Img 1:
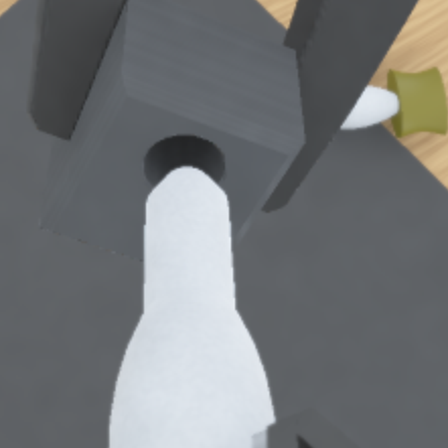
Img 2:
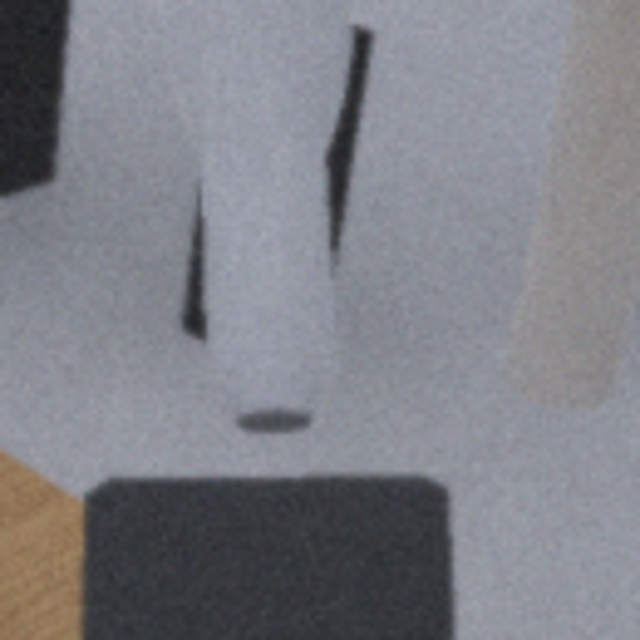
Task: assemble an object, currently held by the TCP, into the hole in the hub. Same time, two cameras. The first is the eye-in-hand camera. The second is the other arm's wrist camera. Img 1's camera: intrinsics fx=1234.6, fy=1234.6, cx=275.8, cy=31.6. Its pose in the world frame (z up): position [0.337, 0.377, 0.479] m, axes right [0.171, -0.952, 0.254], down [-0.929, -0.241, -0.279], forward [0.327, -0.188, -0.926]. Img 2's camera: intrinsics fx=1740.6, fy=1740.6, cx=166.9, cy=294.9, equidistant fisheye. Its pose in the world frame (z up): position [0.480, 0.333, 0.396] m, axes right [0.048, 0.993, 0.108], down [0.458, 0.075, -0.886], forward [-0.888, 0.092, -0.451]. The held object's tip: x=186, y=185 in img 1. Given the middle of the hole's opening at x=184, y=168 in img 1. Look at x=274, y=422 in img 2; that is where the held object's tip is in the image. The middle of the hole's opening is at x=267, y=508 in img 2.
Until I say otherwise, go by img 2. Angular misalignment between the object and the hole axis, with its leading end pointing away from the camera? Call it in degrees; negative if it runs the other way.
1
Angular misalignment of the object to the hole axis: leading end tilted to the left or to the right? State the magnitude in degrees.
1° right
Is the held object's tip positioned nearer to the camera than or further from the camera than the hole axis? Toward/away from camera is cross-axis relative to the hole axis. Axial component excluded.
Nearer
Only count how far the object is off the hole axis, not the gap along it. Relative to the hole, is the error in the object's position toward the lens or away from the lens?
Toward the lens
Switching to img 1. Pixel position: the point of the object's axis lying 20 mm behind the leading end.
x=189, y=302
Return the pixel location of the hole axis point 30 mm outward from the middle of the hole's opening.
x=180, y=345
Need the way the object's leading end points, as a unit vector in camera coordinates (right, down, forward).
[-0.08, -0.55, 0.83]
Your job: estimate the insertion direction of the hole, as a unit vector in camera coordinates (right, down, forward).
[-0.05, -0.56, 0.83]
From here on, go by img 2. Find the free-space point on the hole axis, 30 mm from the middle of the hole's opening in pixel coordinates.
x=260, y=160
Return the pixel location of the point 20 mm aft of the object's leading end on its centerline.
x=264, y=186
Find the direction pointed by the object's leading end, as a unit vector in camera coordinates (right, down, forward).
[0.01, 0.92, -0.39]
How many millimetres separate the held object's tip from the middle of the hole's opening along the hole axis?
6.1 mm
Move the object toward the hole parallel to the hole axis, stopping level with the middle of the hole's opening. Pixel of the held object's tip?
x=275, y=498
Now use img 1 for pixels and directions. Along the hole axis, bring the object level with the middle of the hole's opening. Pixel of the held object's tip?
x=187, y=154
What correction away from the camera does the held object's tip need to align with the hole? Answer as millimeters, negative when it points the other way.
2.4
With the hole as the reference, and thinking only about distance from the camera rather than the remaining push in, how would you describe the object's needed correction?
Further from the camera
